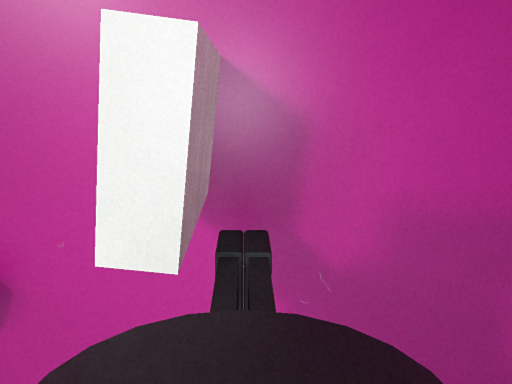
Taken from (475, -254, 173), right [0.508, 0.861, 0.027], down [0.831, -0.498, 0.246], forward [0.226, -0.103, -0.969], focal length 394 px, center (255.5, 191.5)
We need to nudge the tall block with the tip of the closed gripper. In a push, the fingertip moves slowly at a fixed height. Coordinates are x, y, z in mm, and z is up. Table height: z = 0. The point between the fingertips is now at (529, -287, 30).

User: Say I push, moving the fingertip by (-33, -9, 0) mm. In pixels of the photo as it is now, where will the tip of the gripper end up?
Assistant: (176, 202)

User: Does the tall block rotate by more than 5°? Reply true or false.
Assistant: true

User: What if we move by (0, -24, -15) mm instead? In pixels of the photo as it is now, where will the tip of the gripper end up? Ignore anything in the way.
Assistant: (196, 272)

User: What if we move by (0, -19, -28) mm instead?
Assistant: (207, 255)

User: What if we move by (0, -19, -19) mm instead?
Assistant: (205, 263)
